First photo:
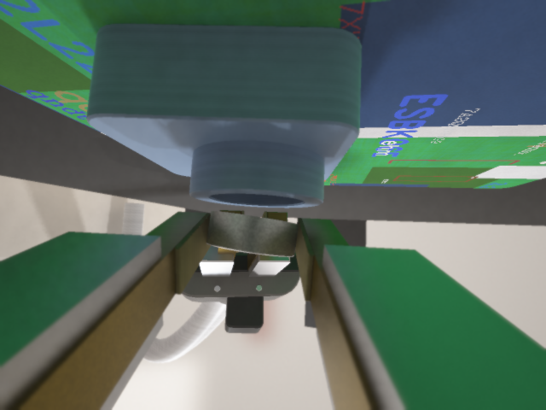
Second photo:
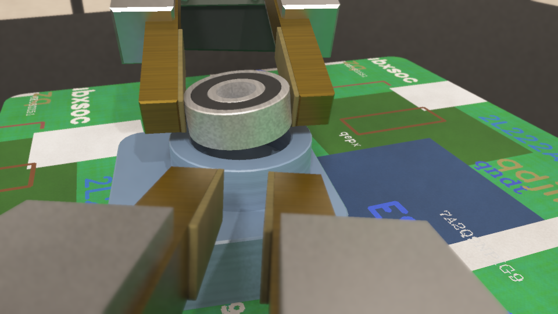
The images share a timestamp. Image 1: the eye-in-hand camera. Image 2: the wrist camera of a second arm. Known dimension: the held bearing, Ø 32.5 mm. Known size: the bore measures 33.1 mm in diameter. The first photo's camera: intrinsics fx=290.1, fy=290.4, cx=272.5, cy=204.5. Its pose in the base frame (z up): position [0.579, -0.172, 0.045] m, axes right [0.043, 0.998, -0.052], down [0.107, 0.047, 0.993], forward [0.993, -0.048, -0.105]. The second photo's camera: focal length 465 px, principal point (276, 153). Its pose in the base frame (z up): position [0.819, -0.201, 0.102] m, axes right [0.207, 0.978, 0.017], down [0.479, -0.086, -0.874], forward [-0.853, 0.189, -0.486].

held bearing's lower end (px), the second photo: (240, 123)
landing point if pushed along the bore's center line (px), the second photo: (240, 140)
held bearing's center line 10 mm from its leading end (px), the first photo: (251, 244)
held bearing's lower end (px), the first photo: (255, 217)

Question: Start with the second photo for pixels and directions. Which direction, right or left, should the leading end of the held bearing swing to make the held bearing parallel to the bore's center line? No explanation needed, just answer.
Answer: left
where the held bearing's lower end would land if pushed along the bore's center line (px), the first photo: (256, 202)

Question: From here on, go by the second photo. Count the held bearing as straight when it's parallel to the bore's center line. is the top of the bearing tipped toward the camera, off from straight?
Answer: yes

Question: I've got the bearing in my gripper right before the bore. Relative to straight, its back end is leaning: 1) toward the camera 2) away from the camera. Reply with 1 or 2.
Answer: 1

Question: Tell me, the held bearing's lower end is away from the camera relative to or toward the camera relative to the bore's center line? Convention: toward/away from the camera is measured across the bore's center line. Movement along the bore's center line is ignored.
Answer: toward
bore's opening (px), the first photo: (257, 200)
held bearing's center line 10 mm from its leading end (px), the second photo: (236, 94)
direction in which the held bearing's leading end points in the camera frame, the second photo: [0.08, 0.85, 0.52]
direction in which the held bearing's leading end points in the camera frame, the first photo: [0.15, -0.99, 0.08]
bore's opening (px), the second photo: (241, 134)
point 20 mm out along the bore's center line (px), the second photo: (239, 76)
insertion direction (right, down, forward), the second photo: [-0.02, 0.87, 0.49]
